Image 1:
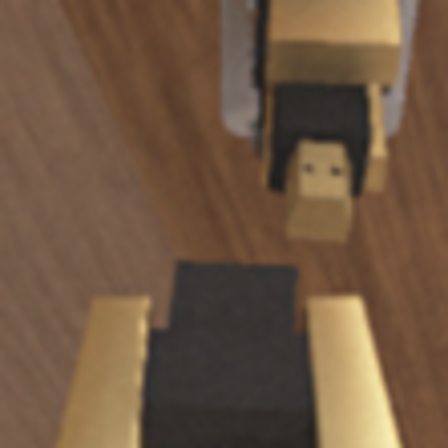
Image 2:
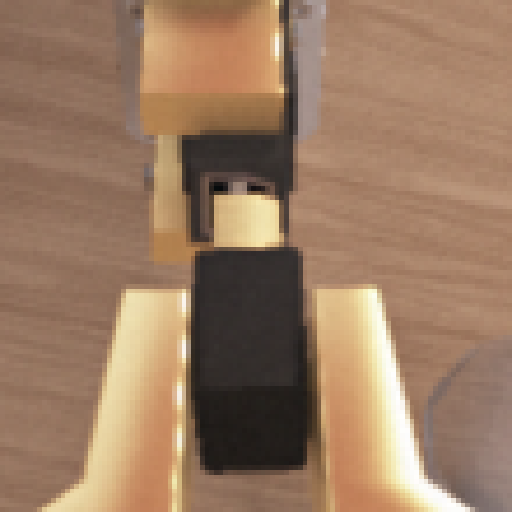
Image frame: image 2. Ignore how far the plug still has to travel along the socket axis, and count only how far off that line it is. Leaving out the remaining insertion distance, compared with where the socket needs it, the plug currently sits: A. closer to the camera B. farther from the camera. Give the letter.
A
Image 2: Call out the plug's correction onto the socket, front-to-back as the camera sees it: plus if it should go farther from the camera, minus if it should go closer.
+10 mm
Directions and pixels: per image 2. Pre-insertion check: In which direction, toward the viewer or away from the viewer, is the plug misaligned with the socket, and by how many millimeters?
Toward the viewer, 10 mm
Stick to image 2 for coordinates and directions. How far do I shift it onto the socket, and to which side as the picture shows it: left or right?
1 mm to the left
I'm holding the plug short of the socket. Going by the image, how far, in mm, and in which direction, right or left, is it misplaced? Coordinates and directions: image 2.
1 mm, right
